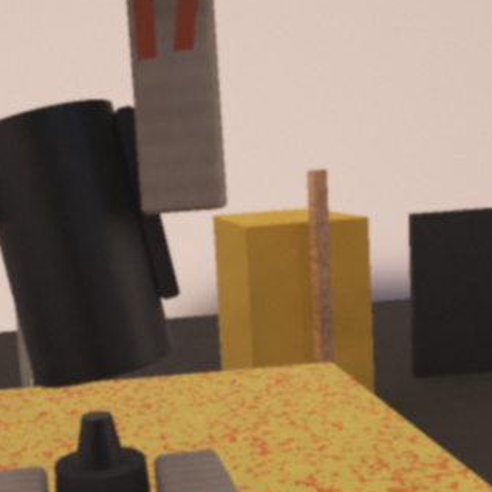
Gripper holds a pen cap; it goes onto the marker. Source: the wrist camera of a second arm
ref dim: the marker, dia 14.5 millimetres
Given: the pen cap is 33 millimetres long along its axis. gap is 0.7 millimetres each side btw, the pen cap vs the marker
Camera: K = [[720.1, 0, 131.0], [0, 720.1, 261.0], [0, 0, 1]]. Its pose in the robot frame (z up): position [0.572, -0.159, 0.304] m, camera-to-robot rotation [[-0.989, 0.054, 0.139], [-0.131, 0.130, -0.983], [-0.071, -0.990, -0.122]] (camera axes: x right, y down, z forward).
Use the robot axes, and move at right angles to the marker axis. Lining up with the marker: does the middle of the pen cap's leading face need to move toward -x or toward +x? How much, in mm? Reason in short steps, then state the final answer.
Move to the right ≈ -1.7 mm, along [-0.98, -0.20, 0.00]
Move further from the camera ≈ 7.3 mm, along [0.20, -0.98, -0.05]
x: -1.7 × -0.98 + 7.3 × 0.2 = 3.1 mm
=> +x, 3.1 mm

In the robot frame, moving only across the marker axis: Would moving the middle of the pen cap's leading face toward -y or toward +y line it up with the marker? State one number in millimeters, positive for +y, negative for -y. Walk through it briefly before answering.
Move to the right ≈ -1.7 mm, along [-0.98, -0.20, 0.00]
Move further from the camera ≈ 7.3 mm, along [0.20, -0.98, -0.05]
y: -1.7 × -0.2 + 7.3 × -0.98 = -6.8 mm
=> -6.8

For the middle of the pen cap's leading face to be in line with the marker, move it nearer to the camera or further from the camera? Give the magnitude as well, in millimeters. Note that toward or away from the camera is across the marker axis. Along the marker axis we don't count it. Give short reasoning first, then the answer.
Leading end at (104, 365), marker at (96, 415)
Gap along the axis ≈ 8.6 mm
Pushed straight on, it lands at (110, 429)
Its miss has a component of 15.8 px nearer to the camera
Scale that way ≈ 2.15 px/mm
Offset = 15.8 / 2.15 = 7.3 mm
=> Further, 7.3 mm

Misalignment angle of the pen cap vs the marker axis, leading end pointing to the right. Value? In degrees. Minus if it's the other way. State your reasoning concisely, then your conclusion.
Leading end at (104, 365)
30 mm back along its center line: (47, 141)
If it were straight, that would be at (86, 134)
The difference has a component of 39.6 px to the left
At about 7.83 px/mm, that's 39.6 / 7.83 = 5.1 mm
Its rear end leans asin(5.1 / 30) = 10° that way, so its leading end points to the right
=> 10

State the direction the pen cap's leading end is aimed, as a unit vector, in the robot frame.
[-0.18, 0.05, -0.98]

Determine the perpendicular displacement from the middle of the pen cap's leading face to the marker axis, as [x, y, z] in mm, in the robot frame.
[3.1, -6.9, -0.3]

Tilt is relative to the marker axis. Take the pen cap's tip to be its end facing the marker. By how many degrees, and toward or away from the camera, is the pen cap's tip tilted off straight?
2 degrees, toward the camera.

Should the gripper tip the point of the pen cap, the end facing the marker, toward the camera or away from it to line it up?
Away from it

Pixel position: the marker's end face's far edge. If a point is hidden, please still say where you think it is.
(96, 410)

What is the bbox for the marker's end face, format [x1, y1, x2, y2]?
[81, 410, 111, 419]

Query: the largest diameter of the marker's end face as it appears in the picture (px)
30 px

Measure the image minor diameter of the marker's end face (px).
9 px

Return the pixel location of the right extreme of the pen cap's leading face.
(173, 347)

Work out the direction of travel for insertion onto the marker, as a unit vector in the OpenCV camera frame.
[0.08, 0.99, 0.08]

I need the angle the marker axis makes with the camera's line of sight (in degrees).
74°
